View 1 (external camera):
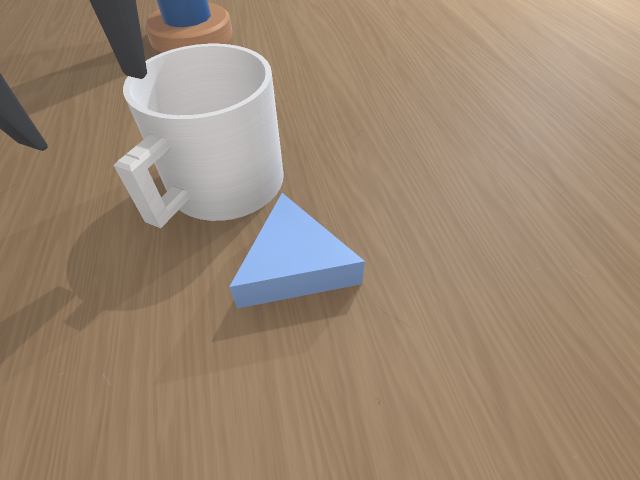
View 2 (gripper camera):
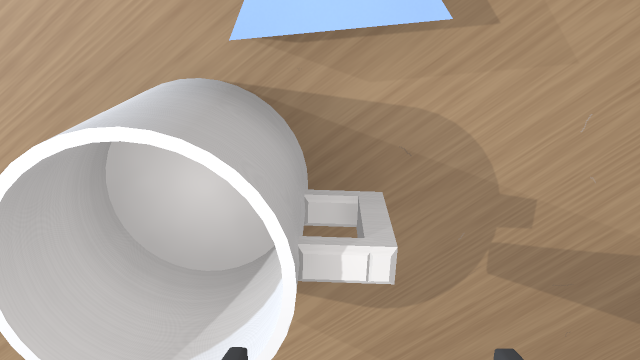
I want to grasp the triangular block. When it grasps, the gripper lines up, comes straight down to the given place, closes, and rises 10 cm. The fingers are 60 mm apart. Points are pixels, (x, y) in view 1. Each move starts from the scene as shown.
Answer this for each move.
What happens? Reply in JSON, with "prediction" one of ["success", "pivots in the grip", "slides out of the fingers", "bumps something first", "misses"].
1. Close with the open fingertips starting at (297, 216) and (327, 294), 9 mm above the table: {"prediction": "bumps something first"}
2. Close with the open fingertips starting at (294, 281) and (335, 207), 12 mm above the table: {"prediction": "bumps something first"}
